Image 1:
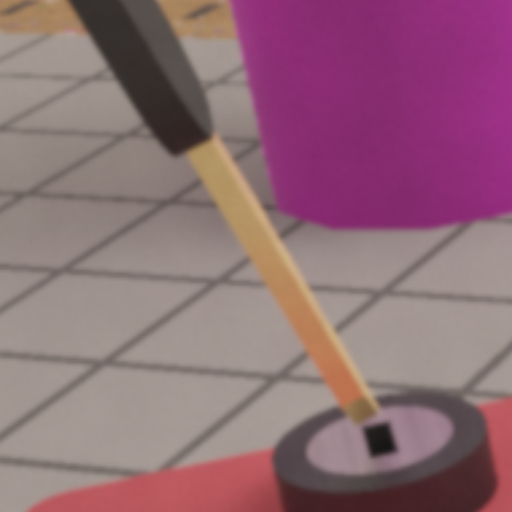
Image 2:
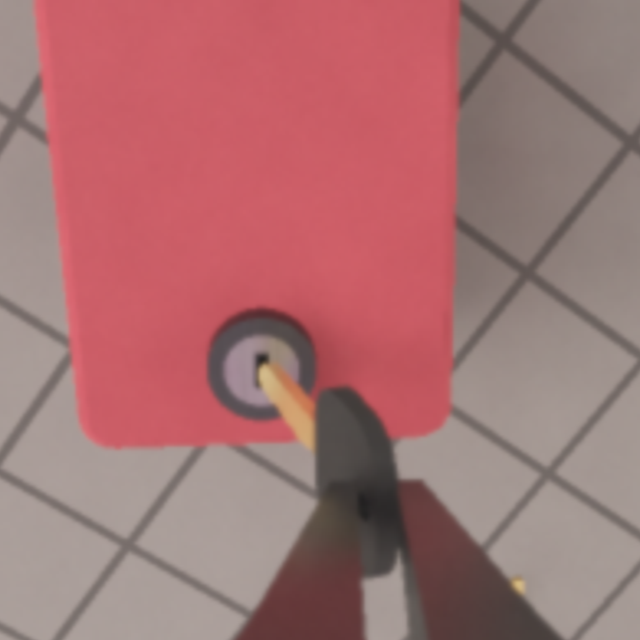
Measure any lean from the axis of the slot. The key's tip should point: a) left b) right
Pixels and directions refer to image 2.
b

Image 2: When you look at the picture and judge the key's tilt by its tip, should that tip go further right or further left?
The tip should go further right.

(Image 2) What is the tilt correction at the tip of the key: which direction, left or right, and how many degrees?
Right, 17°

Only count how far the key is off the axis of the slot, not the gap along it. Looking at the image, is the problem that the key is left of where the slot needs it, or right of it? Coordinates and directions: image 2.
It's right of it.
